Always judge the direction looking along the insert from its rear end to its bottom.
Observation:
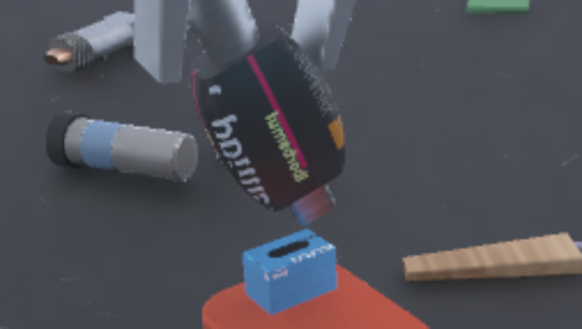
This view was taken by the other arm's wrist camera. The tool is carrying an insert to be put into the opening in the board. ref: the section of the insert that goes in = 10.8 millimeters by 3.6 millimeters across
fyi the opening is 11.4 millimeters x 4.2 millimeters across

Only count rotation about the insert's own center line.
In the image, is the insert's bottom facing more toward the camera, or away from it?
Away
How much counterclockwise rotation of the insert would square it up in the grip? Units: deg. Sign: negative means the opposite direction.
13
